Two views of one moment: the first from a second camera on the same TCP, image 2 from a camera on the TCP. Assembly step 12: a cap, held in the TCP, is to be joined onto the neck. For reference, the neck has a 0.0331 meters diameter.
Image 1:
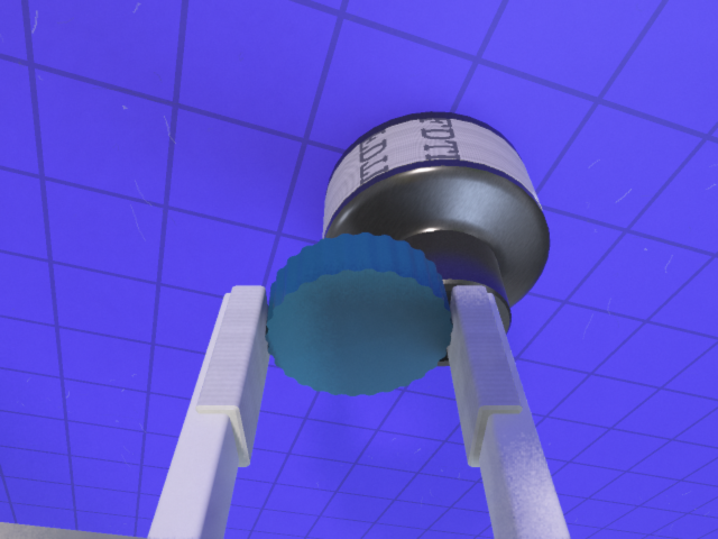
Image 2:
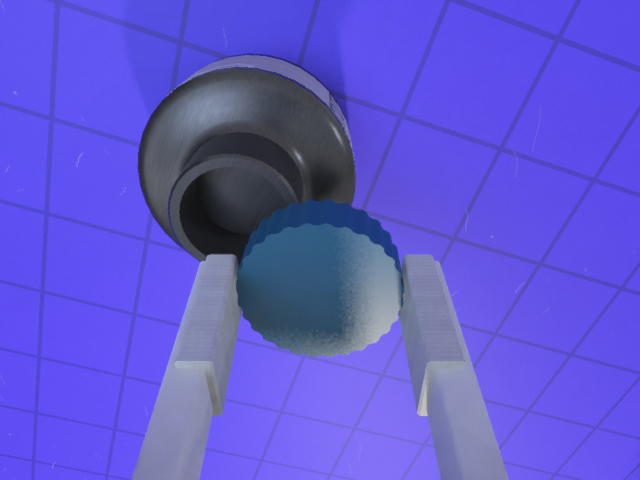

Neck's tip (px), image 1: (444, 328)
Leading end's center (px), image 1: (357, 302)
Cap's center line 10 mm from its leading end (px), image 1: (359, 335)
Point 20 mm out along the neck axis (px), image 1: (455, 398)
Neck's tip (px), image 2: (234, 218)
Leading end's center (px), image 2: (321, 268)
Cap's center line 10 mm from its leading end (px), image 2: (319, 293)
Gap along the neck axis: 3.0 mm
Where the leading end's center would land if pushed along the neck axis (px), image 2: (321, 262)
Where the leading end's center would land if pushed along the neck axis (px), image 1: (357, 293)

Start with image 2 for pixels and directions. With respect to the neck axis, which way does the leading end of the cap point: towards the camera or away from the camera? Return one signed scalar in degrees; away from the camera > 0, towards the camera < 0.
-3.2

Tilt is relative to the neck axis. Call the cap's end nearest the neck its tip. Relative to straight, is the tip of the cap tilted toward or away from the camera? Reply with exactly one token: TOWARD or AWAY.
TOWARD

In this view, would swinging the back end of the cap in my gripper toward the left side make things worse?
Yes

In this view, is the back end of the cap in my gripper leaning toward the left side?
Yes

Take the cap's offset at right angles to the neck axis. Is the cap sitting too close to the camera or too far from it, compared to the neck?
Too far

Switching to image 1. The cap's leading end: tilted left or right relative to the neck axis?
Left

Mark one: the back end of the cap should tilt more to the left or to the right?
left
